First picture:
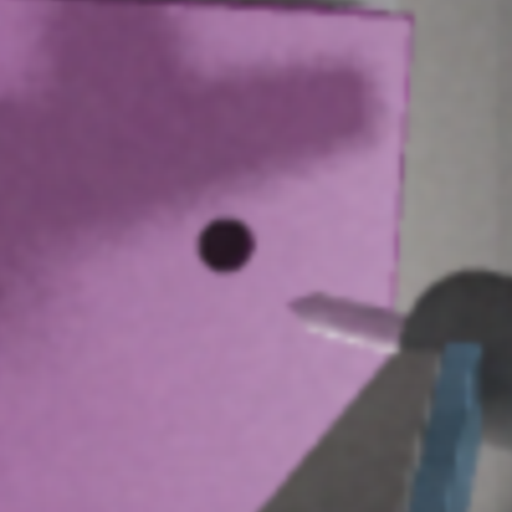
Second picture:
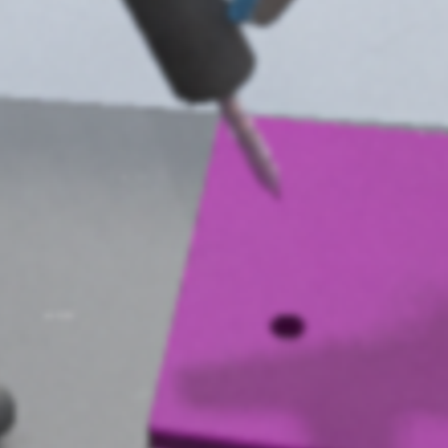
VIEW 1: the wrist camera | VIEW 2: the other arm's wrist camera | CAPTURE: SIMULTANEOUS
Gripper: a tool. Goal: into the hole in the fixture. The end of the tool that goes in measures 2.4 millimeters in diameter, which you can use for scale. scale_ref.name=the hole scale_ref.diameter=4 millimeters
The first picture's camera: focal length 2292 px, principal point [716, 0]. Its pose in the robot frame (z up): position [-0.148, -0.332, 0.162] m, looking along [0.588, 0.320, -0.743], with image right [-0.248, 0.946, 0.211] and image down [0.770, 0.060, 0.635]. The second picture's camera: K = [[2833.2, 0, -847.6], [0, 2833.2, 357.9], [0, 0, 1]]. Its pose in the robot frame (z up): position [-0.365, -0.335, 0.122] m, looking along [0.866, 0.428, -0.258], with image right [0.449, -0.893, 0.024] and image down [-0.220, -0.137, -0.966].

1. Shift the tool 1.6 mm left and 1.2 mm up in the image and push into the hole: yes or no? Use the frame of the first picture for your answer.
No. Swing the tool's rear end 20° left, pivoting on its tip. Then make that move, and guide it straight in.
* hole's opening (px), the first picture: [226, 245]
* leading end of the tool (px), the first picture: [289, 304]
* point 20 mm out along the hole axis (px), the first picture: [263, 286]
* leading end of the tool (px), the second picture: [279, 199]
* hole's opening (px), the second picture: [287, 326]
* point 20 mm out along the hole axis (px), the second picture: [294, 208]
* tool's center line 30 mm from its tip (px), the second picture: [179, 8]
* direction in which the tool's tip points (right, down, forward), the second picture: [0.56, 0.62, 0.55]
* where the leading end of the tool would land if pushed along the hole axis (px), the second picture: [273, 317]
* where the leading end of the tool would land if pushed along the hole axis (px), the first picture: [249, 261]
